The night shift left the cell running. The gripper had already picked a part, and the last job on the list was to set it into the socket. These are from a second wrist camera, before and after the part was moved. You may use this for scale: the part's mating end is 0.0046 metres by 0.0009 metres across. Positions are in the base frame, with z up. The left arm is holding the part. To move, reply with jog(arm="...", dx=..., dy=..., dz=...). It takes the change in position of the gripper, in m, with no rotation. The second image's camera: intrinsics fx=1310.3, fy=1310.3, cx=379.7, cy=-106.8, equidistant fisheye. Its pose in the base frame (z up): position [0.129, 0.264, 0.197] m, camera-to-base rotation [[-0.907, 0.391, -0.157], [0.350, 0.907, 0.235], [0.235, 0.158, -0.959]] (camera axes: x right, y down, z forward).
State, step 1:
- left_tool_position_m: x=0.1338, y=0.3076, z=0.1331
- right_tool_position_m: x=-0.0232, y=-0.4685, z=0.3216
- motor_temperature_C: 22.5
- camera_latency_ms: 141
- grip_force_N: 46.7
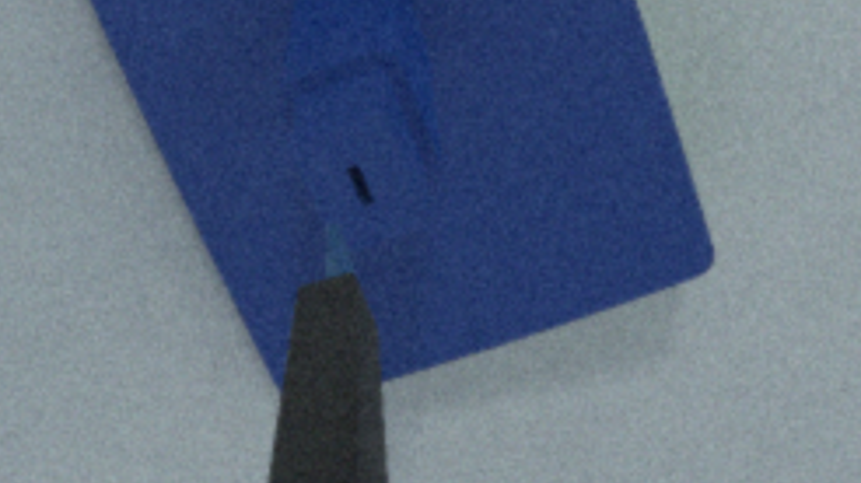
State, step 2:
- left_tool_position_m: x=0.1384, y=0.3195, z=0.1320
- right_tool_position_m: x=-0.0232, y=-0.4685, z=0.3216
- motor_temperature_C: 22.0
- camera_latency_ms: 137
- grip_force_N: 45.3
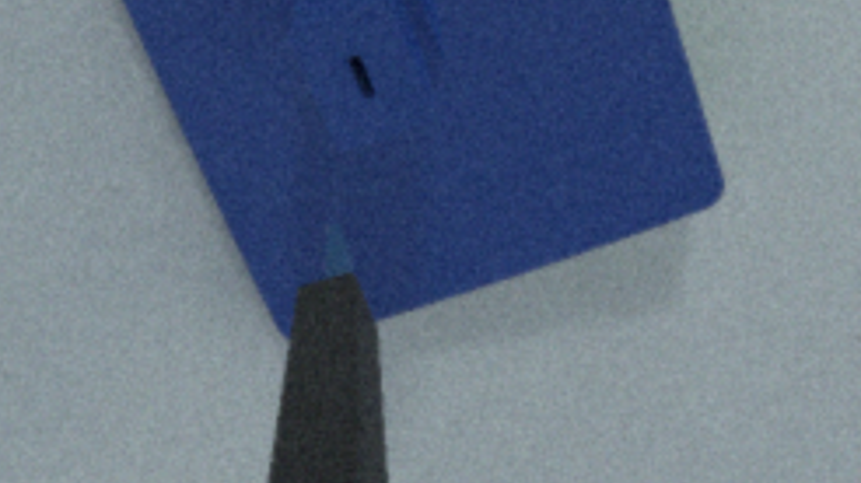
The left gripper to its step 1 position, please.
jog(arm="left", dx=-0.0046, dy=-0.0119, dz=0.0011)

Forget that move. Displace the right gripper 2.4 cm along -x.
jog(arm="right", dx=-0.0240, dy=0.0000, dz=0.0000)
